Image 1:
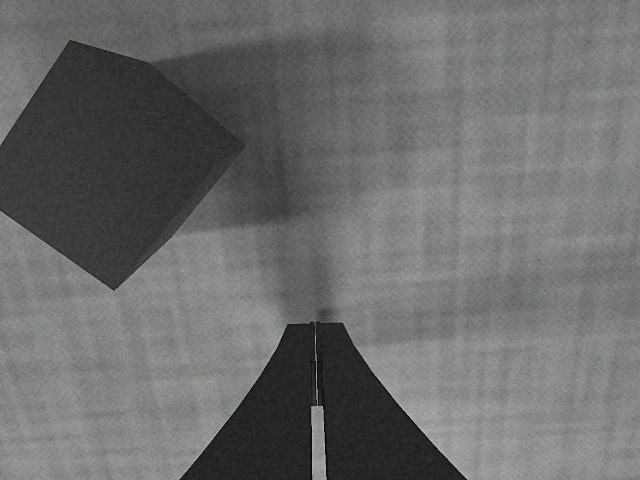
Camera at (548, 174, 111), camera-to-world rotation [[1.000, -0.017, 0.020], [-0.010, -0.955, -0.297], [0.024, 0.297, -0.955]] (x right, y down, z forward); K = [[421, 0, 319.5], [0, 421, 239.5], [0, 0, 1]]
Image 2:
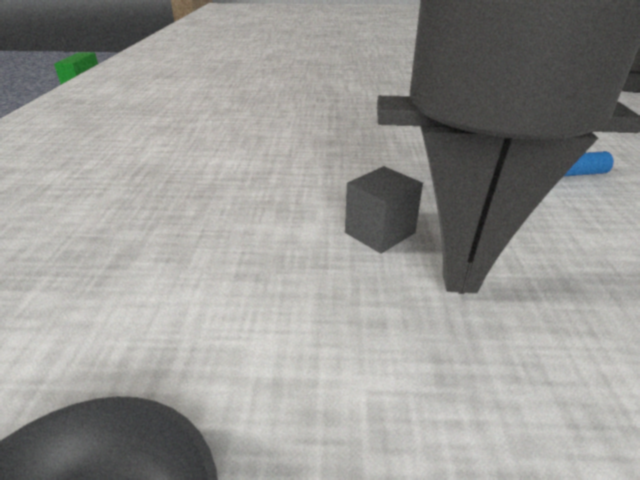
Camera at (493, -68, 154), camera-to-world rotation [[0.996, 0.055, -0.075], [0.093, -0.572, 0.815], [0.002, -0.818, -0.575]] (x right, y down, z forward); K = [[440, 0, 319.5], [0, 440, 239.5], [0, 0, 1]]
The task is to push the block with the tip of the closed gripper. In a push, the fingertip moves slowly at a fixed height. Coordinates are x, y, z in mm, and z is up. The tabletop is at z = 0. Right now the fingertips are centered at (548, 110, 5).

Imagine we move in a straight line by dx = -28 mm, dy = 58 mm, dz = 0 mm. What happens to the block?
It slides, and turns counterclockwise by about 30° (seen from above).
